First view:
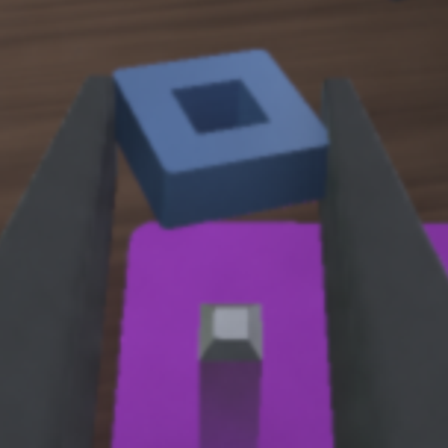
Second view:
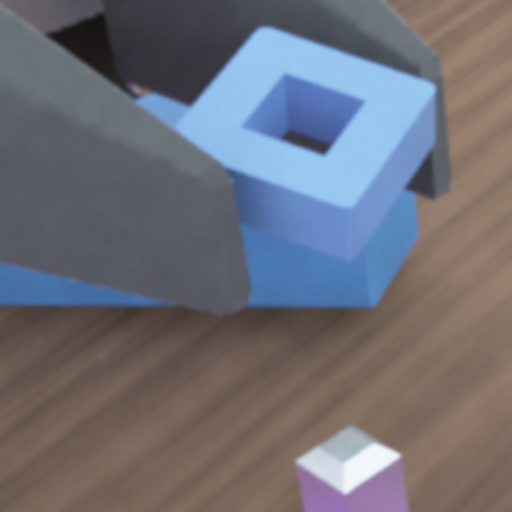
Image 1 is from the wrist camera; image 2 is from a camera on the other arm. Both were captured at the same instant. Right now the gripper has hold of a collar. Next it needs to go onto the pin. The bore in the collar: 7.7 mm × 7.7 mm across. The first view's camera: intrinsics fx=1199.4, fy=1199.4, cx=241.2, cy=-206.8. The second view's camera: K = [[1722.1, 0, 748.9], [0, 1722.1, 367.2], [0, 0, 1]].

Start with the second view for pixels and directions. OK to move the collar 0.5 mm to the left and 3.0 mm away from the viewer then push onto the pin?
No. That move goes the wrong way. Swing the collar's rear end 4 degrees to the left and 13 degrees away from the viewer, pivoting on its leading end. Roll it 22 degrees clockwise, as seen from its rear end. Shift the collar 0.5 mm to the left and 3.0 mm toward the viewer. Then push it straight on.

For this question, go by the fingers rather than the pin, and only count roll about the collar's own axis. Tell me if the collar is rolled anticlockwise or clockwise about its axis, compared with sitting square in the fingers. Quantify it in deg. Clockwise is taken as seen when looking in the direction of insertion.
Anticlockwise, 22 degrees

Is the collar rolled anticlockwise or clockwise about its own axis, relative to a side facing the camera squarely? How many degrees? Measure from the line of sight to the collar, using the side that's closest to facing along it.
Clockwise, 29 degrees
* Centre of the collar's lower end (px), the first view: (214, 162)
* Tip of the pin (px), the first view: (230, 322)
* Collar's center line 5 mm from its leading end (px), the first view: (218, 119)
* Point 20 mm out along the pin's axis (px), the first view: (233, 207)
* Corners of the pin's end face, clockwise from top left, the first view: (214, 307), (247, 308), (247, 338), (214, 338)
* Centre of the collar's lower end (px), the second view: (307, 169)
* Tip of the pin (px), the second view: (346, 445)
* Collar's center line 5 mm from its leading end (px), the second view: (305, 127)
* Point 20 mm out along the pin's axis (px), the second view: (319, 277)
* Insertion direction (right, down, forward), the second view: [-0.02, 0.78, 0.62]
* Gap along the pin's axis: 29.5 mm
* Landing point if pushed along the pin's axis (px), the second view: (348, 425)
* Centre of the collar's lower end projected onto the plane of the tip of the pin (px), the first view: (212, 339)
